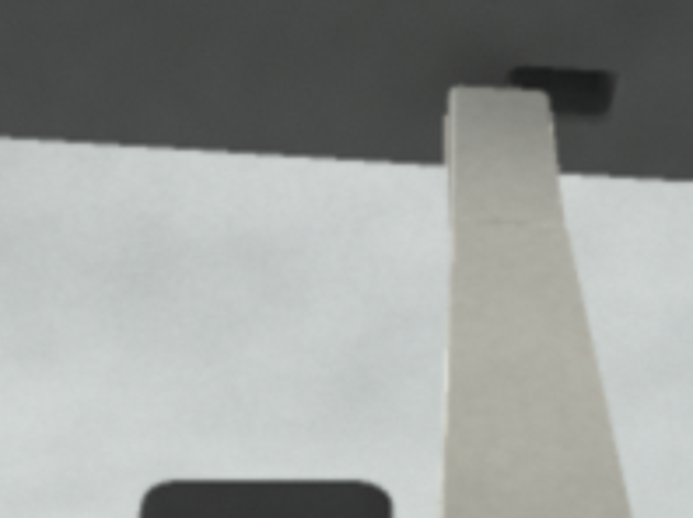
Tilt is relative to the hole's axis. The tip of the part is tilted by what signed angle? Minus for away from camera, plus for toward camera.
-20.6°
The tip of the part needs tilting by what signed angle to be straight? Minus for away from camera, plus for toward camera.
+20.6°
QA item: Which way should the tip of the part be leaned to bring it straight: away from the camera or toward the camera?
The tip should be leaned 20.6° toward the camera.
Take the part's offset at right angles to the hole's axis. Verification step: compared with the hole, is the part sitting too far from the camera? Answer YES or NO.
NO
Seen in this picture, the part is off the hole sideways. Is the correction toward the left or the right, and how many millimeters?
Toward the right, 4 mm
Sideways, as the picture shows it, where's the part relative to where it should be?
Too far left
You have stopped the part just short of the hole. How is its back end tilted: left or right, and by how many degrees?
Right, 2.3°
